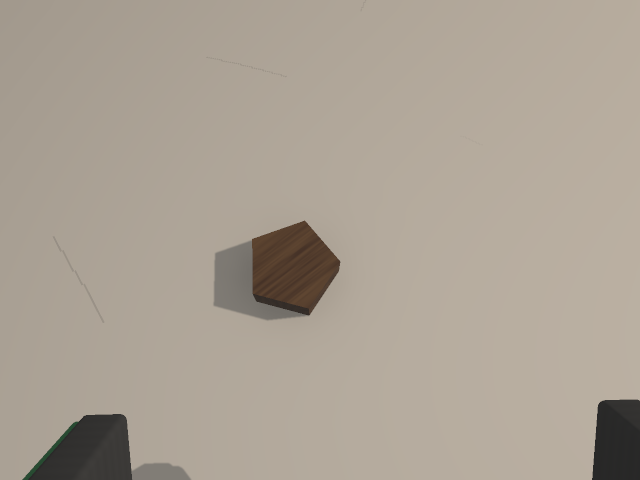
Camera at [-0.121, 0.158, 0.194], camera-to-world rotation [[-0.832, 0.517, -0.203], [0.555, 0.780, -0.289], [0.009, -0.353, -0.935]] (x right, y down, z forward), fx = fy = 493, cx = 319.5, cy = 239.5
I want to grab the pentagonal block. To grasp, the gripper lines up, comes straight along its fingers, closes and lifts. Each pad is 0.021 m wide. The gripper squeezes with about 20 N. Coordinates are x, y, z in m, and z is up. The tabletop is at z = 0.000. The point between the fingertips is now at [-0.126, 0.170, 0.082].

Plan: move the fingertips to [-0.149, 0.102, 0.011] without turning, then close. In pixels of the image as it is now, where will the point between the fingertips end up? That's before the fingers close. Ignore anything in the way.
[294, 255]

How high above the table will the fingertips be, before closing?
0.011 m

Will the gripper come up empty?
No
